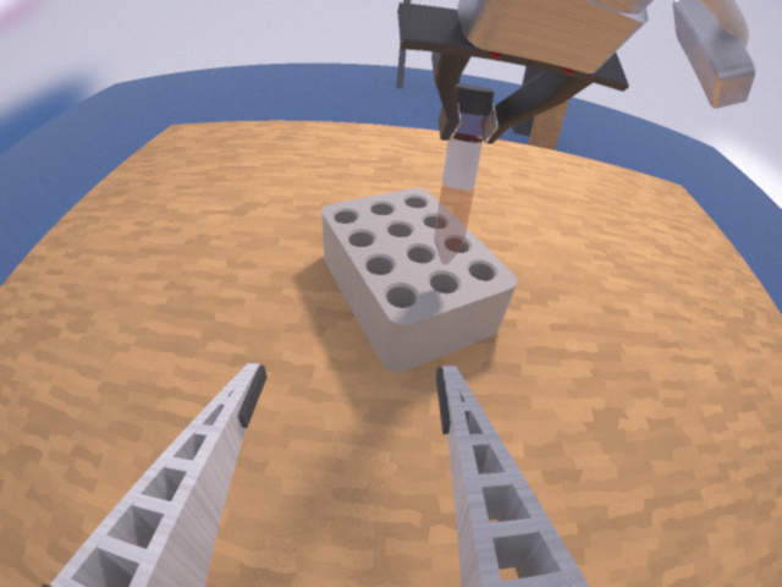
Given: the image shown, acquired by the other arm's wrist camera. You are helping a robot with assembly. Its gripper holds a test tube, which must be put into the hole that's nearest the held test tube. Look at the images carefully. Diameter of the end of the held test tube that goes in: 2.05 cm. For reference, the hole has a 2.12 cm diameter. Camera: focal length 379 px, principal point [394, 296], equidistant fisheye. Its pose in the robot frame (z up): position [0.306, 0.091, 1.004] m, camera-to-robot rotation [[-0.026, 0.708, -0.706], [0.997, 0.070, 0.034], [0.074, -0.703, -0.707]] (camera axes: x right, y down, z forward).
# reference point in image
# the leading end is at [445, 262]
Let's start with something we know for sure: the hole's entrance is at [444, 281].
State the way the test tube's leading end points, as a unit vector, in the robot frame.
[0.11, 0.00, -0.99]

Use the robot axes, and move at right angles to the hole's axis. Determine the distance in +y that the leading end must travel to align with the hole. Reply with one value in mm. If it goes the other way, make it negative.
2.5

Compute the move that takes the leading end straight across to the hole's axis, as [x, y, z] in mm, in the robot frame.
[0.4, 2.5, 0.0]

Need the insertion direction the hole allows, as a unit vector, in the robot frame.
[0.00, 0.00, -1.00]

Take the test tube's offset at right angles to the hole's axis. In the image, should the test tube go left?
No

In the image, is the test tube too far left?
Yes

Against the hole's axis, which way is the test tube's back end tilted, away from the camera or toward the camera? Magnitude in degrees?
6° away

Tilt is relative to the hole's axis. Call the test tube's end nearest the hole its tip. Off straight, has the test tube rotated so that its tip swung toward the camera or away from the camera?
Toward the camera
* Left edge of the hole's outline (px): [430, 278]
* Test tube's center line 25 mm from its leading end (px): [450, 231]
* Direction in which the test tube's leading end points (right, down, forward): [-0.07, 0.78, 0.63]
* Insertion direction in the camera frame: [-0.07, 0.70, 0.71]
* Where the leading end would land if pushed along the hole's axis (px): [441, 281]
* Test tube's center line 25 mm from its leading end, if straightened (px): [451, 233]
